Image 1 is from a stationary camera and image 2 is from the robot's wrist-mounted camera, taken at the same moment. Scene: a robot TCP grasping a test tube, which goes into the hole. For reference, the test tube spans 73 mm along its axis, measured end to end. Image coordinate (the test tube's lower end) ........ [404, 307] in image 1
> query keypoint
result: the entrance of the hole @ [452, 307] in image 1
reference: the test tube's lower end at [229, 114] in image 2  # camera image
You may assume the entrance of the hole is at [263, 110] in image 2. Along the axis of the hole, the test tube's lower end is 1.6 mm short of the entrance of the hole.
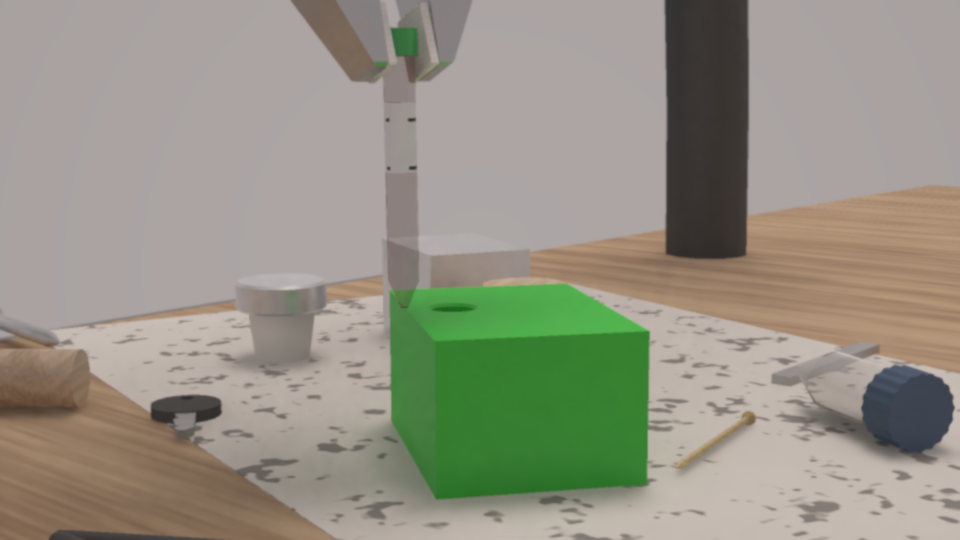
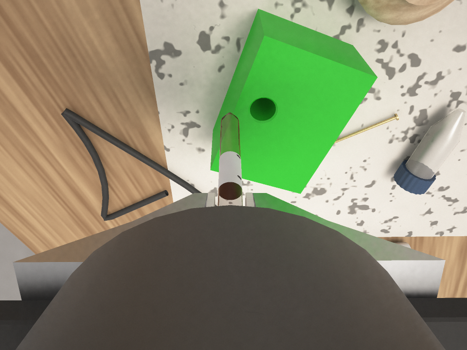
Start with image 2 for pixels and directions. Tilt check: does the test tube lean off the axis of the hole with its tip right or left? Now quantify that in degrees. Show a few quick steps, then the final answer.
Tip at [229, 114]
50 mm back along its center line: [230, 184]
If it were straight, that would be at [230, 186]
The difference has a component of 0.4 px right
At about 2.82 px/mm, that's 0.4 / 2.82 = 0.1 mm
Its rear end leans asin(0.1 / 50) = 0° that way
Final answer: 0°
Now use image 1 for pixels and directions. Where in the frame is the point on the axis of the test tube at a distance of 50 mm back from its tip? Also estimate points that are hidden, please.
[400, 117]
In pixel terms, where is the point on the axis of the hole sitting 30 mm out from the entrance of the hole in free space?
[452, 197]
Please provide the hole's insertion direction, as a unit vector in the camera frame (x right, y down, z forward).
[0.00, 0.99, 0.15]
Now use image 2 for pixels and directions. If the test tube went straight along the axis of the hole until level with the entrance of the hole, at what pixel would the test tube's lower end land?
[229, 112]
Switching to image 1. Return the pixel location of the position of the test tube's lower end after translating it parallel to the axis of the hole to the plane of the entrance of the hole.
[404, 313]
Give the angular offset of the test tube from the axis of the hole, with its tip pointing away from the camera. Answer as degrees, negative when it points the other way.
-1
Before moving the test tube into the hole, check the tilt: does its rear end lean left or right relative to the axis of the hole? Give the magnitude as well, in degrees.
Left, 1°
